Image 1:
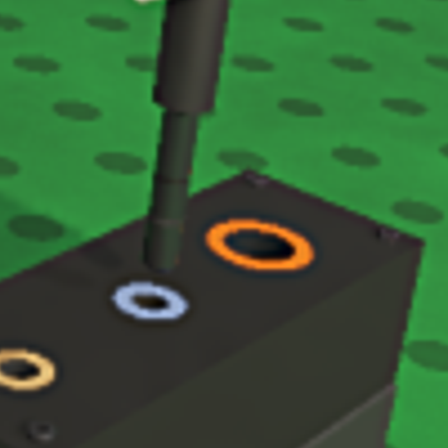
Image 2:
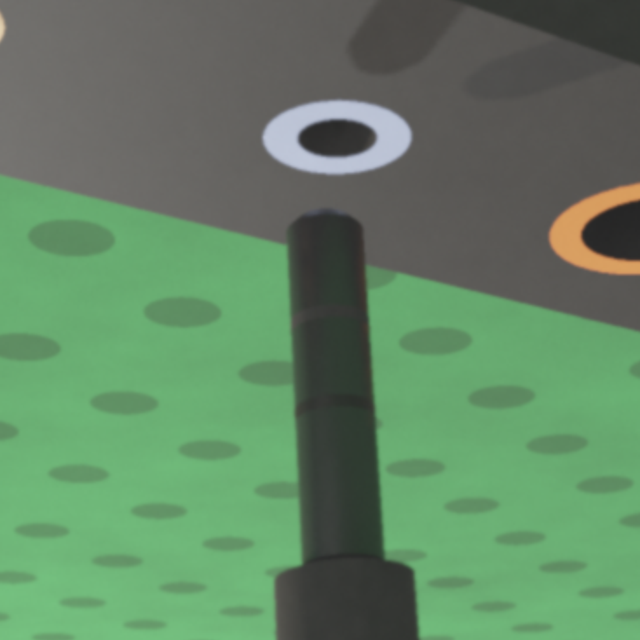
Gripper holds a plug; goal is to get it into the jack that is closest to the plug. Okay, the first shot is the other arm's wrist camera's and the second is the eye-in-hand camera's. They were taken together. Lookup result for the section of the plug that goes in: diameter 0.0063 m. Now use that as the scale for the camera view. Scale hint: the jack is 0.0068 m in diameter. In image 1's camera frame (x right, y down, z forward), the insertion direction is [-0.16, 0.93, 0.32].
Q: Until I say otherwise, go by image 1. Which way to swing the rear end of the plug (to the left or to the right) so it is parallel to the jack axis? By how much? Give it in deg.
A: Right, 1 degree

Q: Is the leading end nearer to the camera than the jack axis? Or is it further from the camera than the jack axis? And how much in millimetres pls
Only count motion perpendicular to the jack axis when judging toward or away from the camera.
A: Nearer, 1.2 mm

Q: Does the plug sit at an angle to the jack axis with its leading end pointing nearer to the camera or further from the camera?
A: Nearer

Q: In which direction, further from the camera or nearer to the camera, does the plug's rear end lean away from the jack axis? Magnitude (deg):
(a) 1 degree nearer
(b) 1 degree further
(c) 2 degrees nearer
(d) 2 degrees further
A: d
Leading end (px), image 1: (158, 266)
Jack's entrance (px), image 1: (150, 301)
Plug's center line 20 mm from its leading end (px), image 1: (174, 158)
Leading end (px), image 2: (324, 221)
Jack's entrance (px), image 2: (337, 138)
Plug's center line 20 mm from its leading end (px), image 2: (337, 451)
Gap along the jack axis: 7.5 mm
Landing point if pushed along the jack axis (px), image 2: (322, 141)
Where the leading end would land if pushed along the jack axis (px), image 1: (152, 305)
